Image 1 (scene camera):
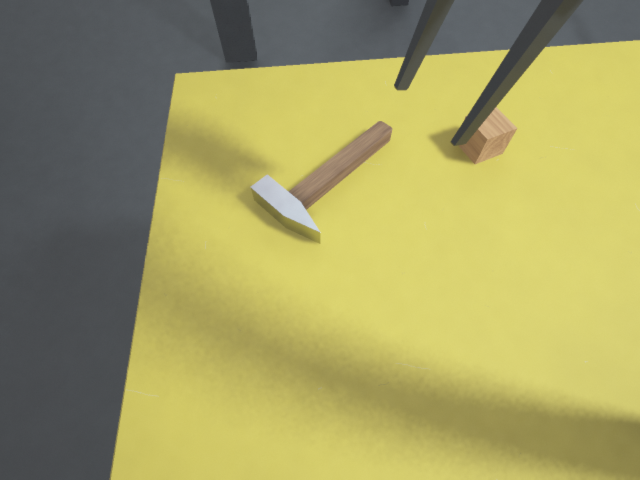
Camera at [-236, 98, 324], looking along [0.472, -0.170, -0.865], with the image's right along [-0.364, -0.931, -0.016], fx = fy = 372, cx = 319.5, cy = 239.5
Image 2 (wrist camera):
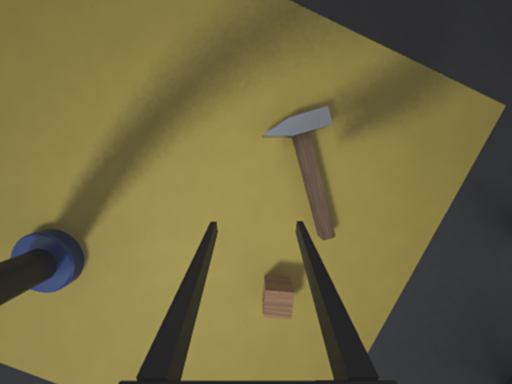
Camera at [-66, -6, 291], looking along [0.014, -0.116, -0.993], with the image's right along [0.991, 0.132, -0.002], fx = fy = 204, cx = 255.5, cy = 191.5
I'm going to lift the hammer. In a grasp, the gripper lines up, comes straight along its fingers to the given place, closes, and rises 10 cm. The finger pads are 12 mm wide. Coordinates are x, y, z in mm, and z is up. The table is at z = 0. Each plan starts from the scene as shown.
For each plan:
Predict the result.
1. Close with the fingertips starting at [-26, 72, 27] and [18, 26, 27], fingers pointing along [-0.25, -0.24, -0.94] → The fingers miss it, and close on air.
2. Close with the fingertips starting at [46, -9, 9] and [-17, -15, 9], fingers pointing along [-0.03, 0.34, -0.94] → It swings in the fingers, since they grip too far from its center of mass.
